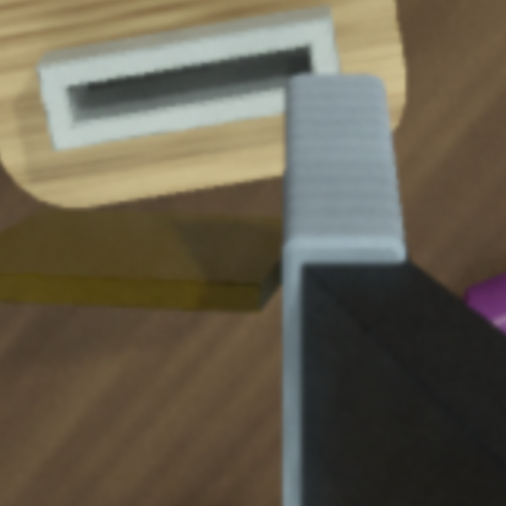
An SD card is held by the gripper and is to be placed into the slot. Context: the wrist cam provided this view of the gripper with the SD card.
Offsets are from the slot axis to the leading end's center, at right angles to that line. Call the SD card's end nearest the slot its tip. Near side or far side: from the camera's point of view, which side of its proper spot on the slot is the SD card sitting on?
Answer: Far side

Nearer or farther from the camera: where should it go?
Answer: nearer

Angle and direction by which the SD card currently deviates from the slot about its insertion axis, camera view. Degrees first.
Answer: 10° clockwise

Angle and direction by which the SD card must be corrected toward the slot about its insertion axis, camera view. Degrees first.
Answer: 10° counterclockwise

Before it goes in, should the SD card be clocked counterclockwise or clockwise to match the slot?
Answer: counterclockwise

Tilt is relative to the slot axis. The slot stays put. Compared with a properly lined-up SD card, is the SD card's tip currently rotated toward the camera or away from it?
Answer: The tip is rotated 9° away from the camera.

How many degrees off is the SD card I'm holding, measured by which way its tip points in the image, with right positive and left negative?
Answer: 9°

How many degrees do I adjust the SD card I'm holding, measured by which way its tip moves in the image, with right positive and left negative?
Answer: -9°

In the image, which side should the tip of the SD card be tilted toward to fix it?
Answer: Left

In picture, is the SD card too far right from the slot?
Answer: Yes
